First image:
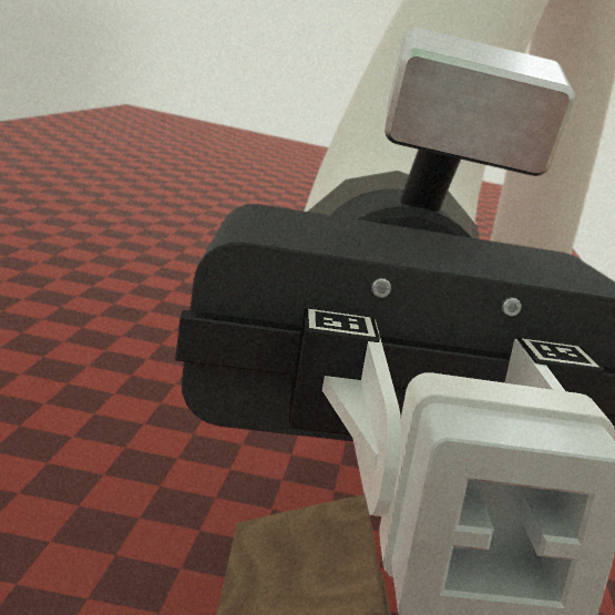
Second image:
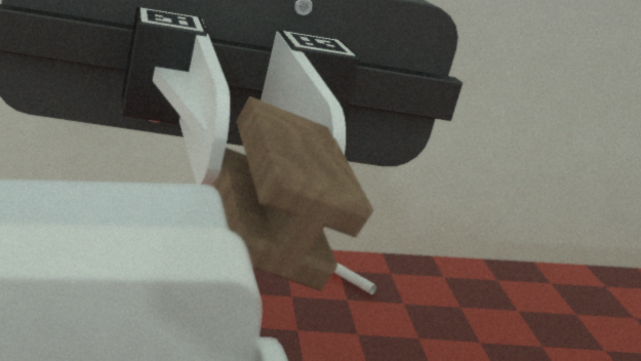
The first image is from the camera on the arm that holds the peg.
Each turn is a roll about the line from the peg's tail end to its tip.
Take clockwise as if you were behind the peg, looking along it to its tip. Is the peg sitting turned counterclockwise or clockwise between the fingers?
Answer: Counterclockwise
